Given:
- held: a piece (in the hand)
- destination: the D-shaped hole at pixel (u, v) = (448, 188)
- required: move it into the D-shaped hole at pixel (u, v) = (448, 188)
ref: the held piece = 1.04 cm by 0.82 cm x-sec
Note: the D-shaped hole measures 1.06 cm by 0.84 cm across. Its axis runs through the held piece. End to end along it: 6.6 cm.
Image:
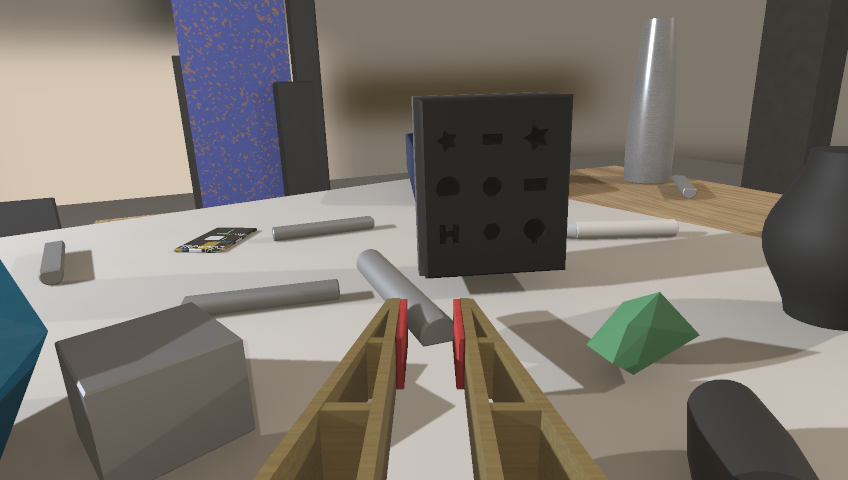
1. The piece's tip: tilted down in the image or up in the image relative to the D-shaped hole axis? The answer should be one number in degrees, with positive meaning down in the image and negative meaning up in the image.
1
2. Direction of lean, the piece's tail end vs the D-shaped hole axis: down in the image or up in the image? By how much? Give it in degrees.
1° up
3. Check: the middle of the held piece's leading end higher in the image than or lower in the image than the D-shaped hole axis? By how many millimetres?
22.4 mm lower
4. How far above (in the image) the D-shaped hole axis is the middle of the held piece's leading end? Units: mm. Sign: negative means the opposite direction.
-22.4
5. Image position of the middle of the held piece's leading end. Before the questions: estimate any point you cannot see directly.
(369, 261)
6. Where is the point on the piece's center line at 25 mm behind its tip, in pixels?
(390, 283)
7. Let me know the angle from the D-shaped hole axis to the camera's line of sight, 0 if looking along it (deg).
13
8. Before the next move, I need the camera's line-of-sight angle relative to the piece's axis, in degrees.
24
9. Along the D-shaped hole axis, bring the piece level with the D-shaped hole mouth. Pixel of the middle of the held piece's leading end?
(370, 241)
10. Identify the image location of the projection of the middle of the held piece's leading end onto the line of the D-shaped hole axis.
(458, 202)
